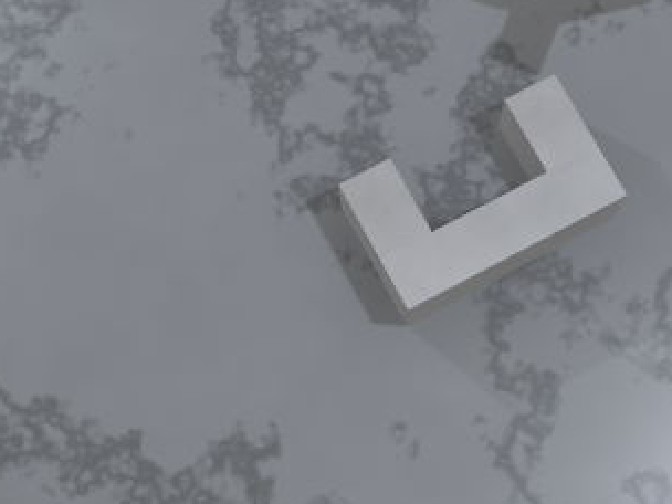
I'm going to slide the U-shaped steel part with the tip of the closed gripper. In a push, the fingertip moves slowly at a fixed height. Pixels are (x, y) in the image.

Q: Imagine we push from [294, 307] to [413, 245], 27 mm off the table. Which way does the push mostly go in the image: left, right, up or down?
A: right

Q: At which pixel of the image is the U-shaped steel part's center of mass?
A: [486, 212]

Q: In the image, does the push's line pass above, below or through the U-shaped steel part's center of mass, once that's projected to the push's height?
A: Through it

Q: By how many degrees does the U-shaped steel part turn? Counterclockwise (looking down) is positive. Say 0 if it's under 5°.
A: 0
